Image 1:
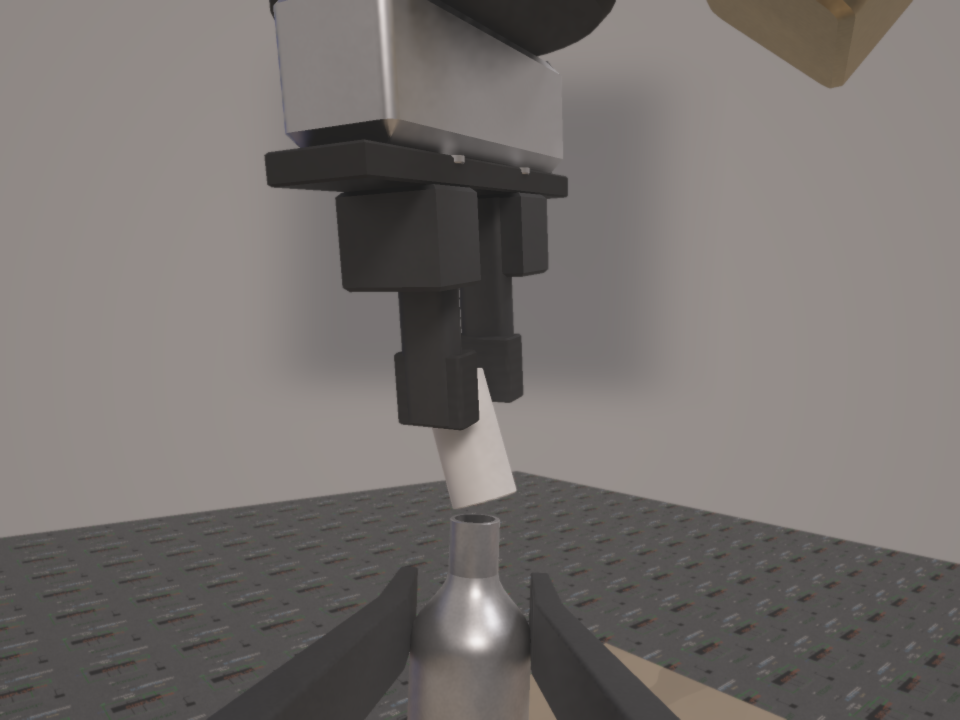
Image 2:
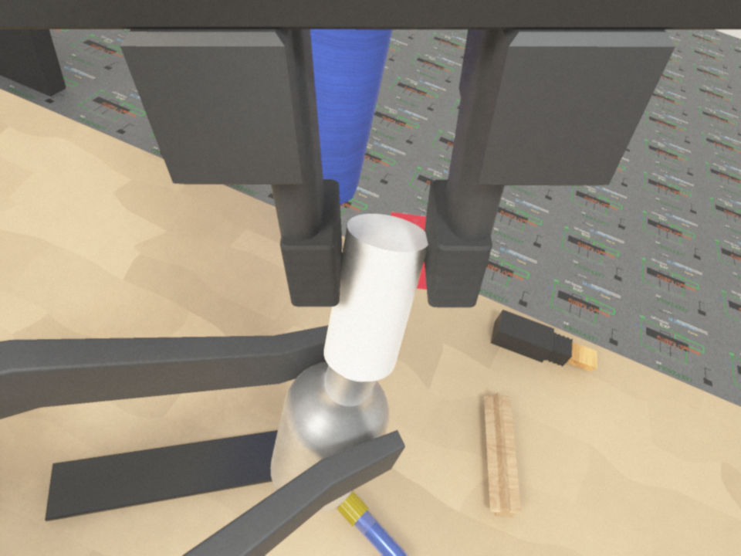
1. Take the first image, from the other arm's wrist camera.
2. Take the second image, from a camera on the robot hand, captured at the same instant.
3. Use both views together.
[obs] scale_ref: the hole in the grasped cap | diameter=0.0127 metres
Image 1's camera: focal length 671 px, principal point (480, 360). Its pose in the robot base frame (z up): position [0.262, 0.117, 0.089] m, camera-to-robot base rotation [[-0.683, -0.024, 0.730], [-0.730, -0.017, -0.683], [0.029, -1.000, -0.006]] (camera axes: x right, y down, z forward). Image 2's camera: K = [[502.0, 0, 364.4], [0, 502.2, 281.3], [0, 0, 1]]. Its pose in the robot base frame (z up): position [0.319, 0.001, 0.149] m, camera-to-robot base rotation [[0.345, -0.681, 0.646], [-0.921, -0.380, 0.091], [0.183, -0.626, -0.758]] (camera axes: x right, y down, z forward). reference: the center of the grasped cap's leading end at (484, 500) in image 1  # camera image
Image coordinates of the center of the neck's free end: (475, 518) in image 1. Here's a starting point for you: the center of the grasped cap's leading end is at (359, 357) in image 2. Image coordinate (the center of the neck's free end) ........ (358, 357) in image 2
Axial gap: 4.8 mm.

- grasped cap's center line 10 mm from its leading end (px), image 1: (474, 459)
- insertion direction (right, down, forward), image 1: [-0.04, 1.00, -0.03]
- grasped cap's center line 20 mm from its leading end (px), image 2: (377, 280)
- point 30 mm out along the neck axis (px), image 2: (391, 274)
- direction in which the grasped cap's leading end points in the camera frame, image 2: [-0.18, 0.84, 0.50]
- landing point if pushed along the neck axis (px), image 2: (355, 368)
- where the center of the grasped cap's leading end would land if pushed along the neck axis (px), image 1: (484, 520)
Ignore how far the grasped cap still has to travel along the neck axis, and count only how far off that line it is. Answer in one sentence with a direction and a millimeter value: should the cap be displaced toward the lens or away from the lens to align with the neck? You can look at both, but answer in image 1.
It should be displaced 1.9 mm away from the lens.
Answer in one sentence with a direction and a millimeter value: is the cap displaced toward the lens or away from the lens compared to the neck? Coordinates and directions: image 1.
It is displaced 1.9 mm toward the lens.
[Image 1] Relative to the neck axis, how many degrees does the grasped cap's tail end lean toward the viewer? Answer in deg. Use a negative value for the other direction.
-7
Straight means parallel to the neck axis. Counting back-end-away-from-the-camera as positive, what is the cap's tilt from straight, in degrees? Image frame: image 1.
7 degrees
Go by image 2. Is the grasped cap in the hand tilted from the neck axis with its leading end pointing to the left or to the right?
right
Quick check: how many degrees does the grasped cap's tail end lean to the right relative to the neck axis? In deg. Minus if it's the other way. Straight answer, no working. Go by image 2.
-7
